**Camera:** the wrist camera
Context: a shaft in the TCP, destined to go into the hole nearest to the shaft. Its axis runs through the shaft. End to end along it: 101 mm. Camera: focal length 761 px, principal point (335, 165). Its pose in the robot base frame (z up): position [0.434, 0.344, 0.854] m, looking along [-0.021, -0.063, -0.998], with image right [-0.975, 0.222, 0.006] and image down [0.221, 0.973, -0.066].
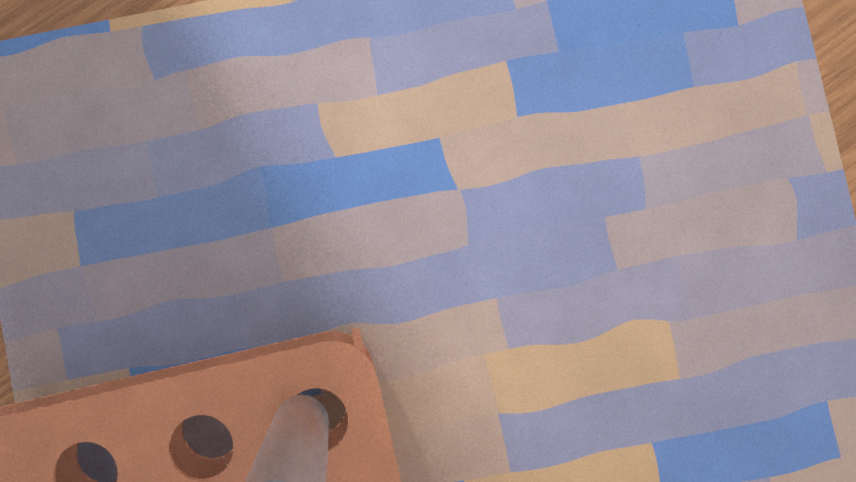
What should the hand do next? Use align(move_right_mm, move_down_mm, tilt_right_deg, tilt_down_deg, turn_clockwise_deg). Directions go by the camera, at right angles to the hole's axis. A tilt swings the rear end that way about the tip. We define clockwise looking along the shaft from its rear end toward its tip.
align(4.6, -0.2, 0, 5, 0)
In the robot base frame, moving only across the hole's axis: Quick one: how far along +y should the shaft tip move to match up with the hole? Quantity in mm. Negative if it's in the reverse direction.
0.8
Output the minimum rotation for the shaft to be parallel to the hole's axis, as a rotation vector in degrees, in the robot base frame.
[-5, 1, 0]
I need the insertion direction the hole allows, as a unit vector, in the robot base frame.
[0.00, 0.00, -1.00]
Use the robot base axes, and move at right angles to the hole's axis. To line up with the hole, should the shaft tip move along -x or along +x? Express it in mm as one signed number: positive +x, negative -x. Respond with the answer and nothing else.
-4.5
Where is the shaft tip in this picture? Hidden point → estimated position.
(301, 423)
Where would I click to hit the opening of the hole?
(316, 420)
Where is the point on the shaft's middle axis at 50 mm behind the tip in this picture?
(292, 462)
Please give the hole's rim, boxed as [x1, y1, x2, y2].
[284, 388, 348, 453]
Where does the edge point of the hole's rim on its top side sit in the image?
(316, 388)
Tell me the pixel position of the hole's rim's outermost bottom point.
(316, 453)
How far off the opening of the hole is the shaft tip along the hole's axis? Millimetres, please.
Can't tell exactly from nearly end-on: about 0 to 18 mm. A side view would settle it.
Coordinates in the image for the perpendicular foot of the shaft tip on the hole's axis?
(316, 422)
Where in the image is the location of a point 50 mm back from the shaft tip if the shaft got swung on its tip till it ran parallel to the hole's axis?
(293, 479)
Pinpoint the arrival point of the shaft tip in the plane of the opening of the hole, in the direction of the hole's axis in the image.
(301, 421)
